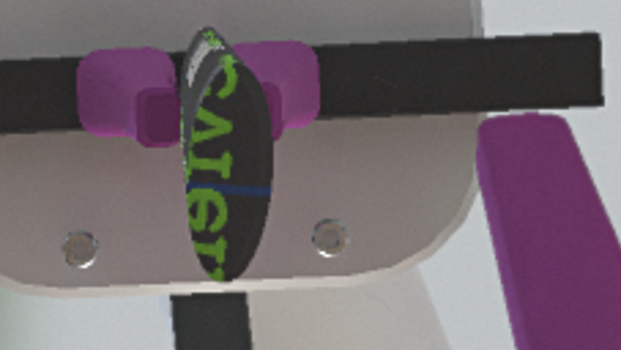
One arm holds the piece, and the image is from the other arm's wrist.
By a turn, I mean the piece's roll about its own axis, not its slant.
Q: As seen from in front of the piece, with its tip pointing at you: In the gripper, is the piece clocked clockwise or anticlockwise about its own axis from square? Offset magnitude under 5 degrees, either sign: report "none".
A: Clockwise
